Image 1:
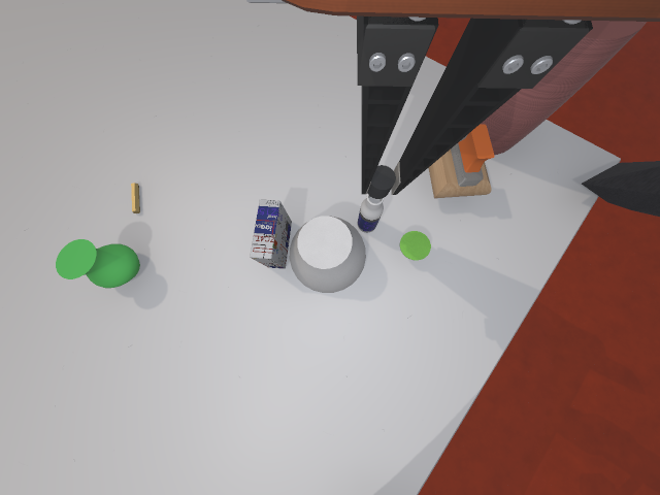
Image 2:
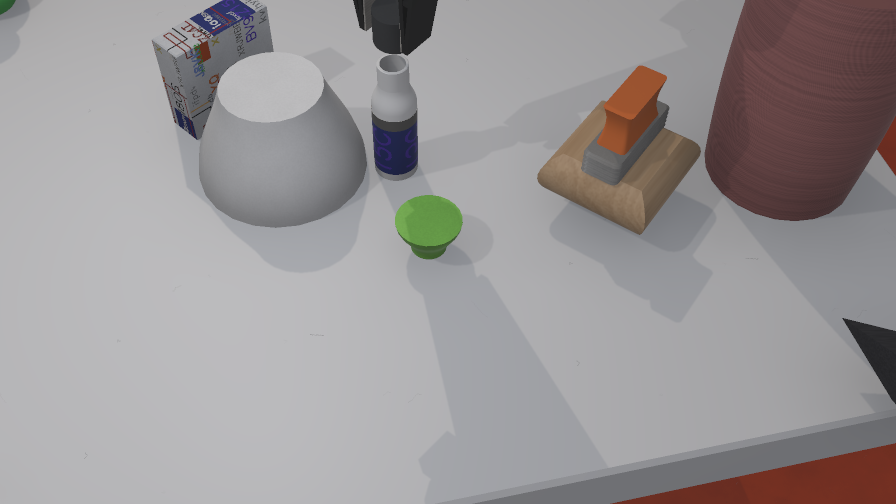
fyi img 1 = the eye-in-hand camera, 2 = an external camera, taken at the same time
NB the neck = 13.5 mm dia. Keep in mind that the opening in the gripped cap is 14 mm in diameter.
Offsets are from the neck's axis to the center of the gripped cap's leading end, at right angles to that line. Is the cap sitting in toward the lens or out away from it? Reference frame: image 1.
out
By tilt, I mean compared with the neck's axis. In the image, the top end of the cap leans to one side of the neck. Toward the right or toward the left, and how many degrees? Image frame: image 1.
Toward the right, 4°
